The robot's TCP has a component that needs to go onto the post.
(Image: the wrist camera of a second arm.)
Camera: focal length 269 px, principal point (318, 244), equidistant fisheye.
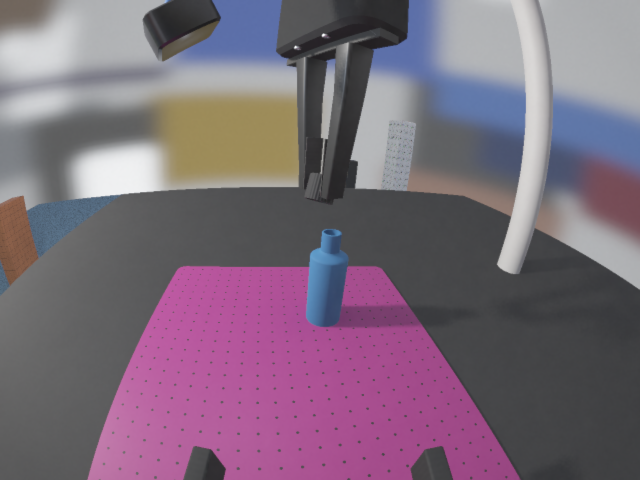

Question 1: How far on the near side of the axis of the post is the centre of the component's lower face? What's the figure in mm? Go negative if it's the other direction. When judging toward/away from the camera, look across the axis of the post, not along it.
+10.1

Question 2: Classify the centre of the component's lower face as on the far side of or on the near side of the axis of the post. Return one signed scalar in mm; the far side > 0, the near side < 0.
-10.1

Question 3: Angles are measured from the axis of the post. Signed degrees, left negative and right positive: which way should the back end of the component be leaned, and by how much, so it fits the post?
-9°

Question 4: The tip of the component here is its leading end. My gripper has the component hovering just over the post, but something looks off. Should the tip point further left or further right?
Further right.

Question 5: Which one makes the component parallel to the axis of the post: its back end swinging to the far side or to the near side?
Near side

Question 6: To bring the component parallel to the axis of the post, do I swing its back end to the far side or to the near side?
Near side
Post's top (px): (332, 232)
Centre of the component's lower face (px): (318, 201)
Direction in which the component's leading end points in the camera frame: [-0.25, 0.96, 0.10]
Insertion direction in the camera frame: [-0.08, 0.91, 0.40]
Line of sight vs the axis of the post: 69°

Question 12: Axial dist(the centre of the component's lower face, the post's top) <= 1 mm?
No
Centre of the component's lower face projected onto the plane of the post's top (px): (315, 235)
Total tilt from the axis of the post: 20°
